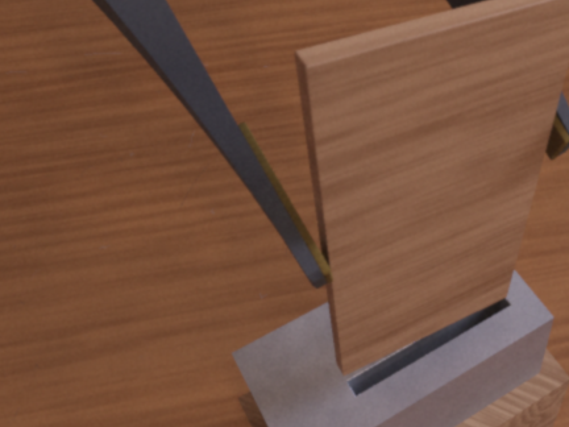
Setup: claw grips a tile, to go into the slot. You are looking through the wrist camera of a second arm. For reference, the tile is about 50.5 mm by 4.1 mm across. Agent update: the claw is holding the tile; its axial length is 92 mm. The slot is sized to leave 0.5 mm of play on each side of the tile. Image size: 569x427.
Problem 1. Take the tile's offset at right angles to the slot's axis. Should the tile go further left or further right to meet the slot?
right
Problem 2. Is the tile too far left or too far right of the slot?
left
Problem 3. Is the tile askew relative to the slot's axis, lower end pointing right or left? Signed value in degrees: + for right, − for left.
-5.6
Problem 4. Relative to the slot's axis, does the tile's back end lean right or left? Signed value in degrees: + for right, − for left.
5.6
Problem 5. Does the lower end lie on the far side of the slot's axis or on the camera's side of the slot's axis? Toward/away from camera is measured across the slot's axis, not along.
Camera's side
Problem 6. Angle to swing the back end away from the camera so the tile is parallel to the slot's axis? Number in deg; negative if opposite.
-3.6
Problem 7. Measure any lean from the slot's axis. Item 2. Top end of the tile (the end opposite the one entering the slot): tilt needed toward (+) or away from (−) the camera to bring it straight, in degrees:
3.6°
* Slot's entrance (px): (431, 341)
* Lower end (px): (425, 328)
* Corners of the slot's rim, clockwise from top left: (346, 381), (500, 292), (510, 304), (355, 396)
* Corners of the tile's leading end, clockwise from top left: (336, 364), (498, 286), (506, 297), (343, 376)
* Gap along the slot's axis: 10.4 mm
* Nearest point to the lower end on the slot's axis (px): (430, 324)
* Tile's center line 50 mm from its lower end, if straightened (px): (414, 216)
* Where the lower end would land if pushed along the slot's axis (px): (427, 345)
